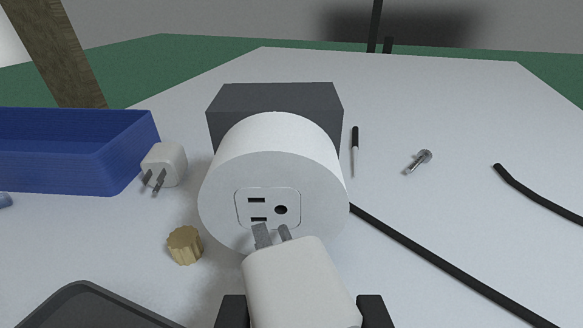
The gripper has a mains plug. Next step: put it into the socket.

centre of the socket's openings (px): (268, 209)
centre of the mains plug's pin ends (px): (270, 230)
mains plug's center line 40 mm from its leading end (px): (300, 315)
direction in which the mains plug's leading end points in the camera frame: [-0.33, -0.54, 0.77]
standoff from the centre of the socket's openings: 6.3 mm
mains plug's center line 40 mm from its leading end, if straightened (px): (262, 323)
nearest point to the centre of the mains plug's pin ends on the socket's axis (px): (267, 220)
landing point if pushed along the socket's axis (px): (270, 220)
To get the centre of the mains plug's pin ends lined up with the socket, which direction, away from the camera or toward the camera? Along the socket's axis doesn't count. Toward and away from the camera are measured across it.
toward
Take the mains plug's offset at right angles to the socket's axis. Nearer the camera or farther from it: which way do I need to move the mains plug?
Nearer the camera.
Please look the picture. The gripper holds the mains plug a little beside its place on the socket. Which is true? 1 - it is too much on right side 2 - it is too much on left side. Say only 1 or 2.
1
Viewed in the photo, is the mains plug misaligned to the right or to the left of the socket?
Right
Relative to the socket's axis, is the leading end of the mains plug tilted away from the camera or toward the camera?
away
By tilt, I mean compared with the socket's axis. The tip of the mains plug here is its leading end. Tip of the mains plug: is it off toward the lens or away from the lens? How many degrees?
Away from the lens, 3°
